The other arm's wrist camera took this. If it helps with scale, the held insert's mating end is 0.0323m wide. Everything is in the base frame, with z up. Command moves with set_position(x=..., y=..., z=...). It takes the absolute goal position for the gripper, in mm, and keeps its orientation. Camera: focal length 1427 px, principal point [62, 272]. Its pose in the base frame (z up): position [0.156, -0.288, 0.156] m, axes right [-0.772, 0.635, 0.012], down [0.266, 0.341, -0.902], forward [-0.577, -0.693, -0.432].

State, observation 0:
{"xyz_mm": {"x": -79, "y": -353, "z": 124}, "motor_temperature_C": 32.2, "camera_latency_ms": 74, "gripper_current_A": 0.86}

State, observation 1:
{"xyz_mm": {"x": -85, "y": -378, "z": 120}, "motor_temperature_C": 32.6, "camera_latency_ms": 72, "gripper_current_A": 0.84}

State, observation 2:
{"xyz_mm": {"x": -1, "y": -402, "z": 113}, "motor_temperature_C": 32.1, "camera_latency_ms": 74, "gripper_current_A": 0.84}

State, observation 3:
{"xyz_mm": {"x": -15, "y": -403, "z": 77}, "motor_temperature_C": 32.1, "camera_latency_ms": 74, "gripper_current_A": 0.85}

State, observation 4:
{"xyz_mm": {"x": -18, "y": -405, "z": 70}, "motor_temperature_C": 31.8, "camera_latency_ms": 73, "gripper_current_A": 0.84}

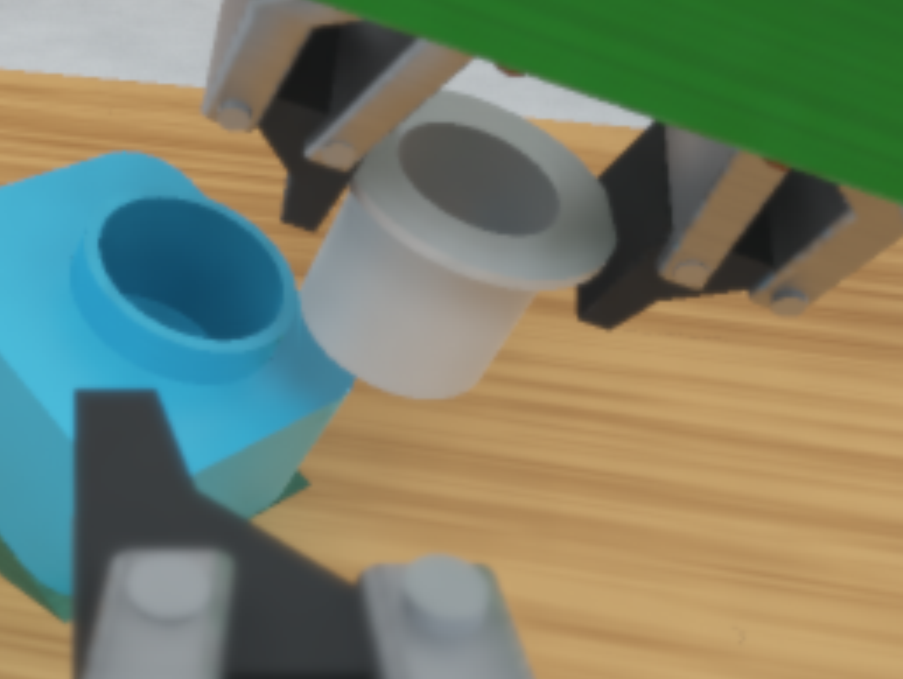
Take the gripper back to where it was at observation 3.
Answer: set_position(x=-15, y=-403, z=77)
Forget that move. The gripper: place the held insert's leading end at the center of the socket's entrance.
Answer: set_position(x=-4, y=-438, z=72)
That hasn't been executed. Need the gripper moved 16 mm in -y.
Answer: set_position(x=-18, y=-421, z=70)
